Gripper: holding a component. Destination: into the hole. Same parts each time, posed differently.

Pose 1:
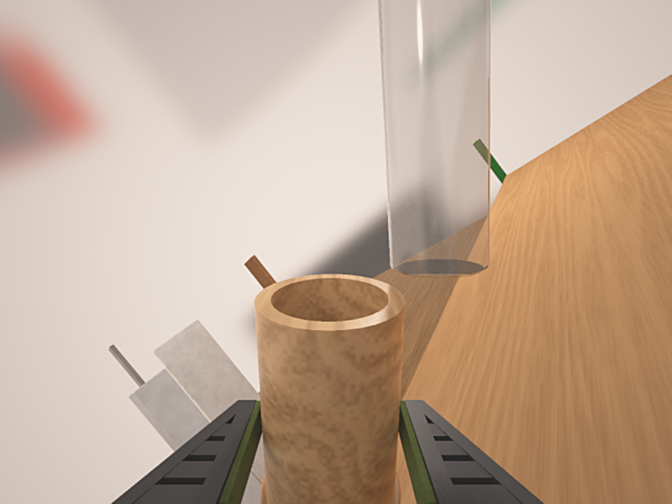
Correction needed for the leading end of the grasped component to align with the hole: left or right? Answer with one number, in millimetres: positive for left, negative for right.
25.7

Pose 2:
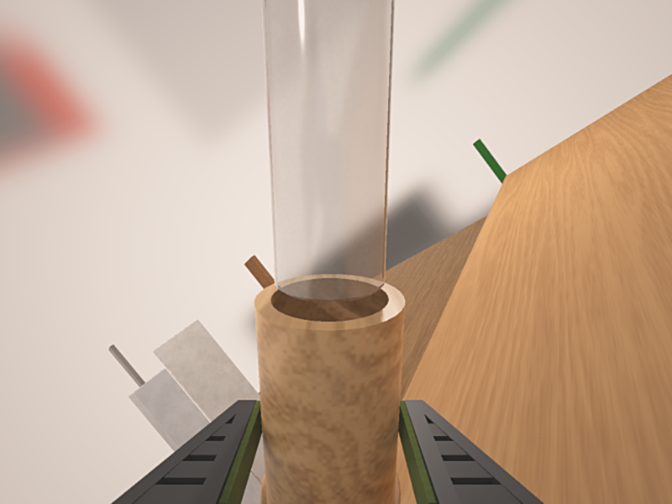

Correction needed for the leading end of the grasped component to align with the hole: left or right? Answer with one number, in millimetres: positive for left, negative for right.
0.0

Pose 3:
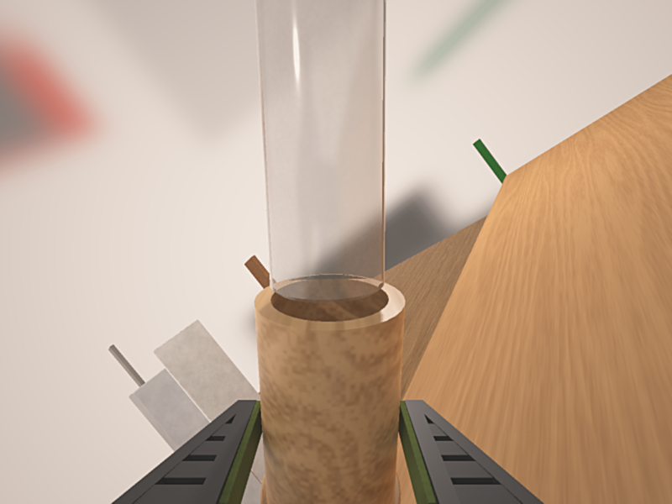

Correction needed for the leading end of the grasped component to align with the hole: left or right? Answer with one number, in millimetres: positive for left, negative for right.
-0.5

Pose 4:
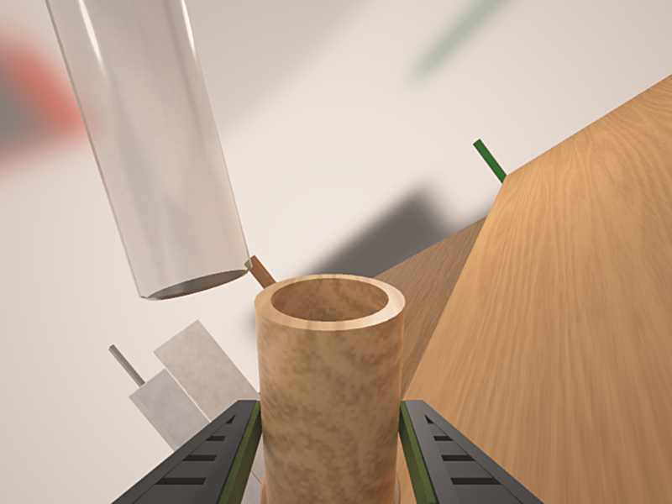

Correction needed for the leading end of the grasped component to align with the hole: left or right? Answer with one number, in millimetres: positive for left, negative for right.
-28.8

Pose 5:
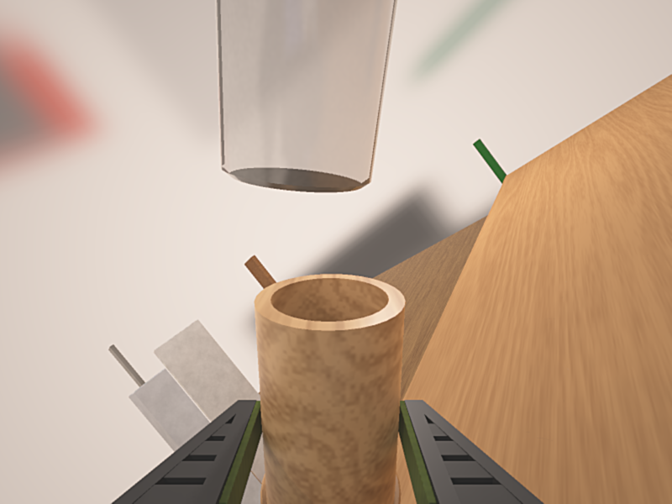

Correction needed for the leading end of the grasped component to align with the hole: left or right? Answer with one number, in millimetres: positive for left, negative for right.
-5.8

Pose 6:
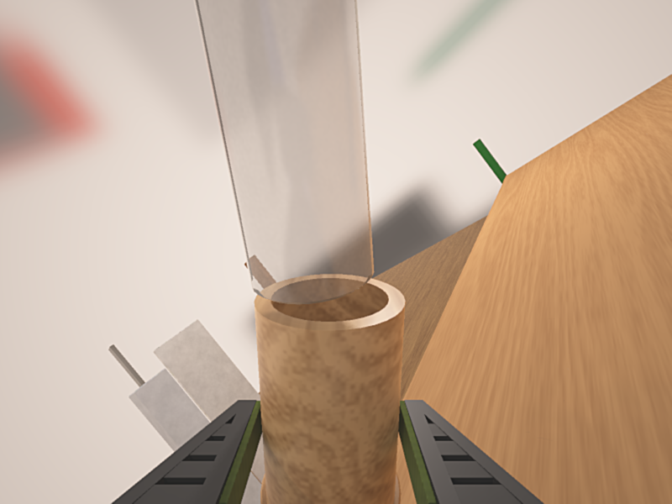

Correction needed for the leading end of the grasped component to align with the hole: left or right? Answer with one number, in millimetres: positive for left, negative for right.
-3.5

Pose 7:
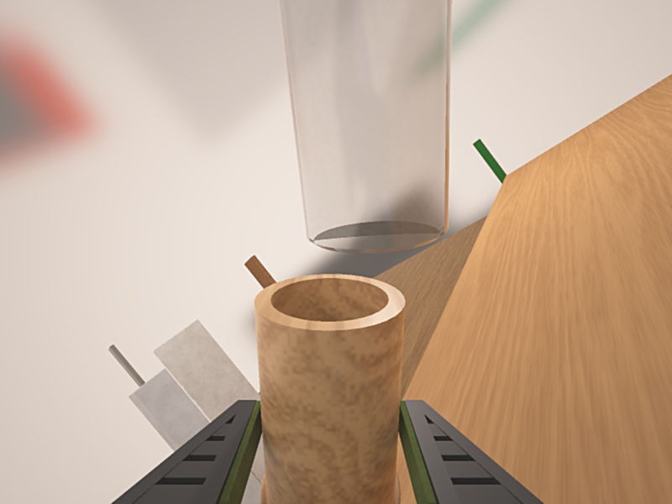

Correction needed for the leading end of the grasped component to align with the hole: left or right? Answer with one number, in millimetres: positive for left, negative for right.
8.9

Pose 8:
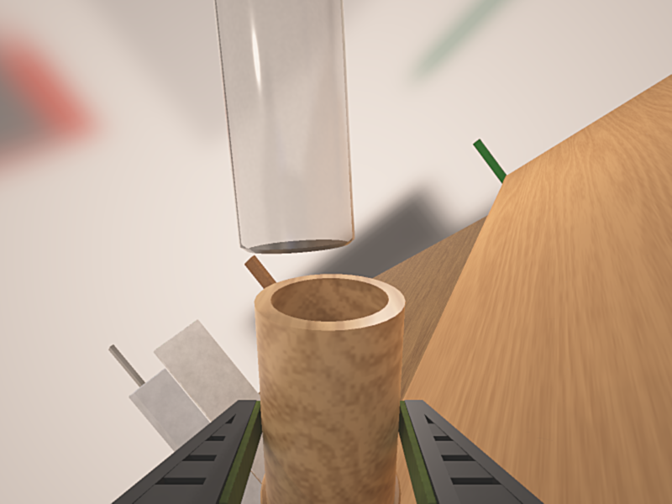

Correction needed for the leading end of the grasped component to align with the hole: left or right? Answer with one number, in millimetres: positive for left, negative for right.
-6.8
